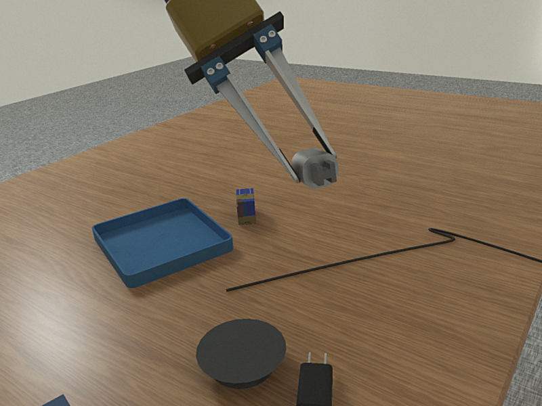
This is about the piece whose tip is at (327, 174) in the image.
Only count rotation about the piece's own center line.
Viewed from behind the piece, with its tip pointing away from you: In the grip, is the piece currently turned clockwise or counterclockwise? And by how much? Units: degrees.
counterclockwise, 21°

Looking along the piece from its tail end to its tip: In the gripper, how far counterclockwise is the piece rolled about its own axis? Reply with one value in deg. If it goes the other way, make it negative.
21

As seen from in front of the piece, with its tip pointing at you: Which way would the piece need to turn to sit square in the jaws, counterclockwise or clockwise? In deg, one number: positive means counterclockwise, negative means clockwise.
21
